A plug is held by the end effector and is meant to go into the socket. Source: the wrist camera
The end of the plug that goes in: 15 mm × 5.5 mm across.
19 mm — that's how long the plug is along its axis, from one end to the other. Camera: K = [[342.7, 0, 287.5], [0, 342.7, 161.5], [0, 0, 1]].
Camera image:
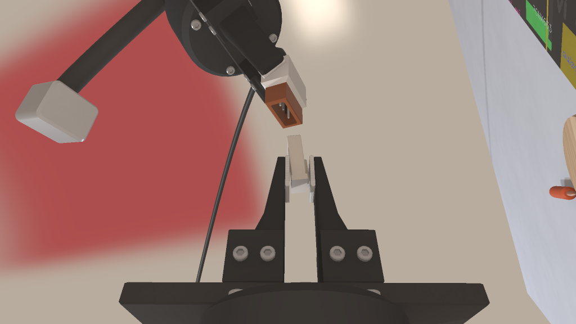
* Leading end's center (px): (293, 143)
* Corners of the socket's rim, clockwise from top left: (270, 105), (284, 101), (297, 123), (285, 126)
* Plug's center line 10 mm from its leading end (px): (296, 165)
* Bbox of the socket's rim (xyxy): [270, 101, 297, 126]
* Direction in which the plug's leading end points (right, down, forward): [-0.11, -0.92, 0.38]
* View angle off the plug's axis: 64°
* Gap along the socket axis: 12.1 mm
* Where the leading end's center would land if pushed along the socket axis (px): (293, 119)
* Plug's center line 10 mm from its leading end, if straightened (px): (293, 164)
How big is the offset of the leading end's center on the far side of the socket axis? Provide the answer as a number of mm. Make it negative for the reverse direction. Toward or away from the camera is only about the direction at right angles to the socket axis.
3.5
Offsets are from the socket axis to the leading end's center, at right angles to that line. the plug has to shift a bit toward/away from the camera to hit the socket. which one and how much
toward, 3.5 mm
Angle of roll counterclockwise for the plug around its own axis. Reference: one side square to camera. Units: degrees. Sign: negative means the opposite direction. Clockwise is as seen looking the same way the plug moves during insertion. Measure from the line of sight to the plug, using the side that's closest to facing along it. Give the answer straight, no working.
-4
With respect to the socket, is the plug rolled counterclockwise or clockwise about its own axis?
Clockwise
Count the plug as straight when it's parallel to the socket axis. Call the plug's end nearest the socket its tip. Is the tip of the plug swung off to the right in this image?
No.
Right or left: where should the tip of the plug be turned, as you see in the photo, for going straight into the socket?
right
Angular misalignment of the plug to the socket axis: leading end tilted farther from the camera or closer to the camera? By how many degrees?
7° closer
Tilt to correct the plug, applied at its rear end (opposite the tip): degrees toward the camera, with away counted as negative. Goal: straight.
7°
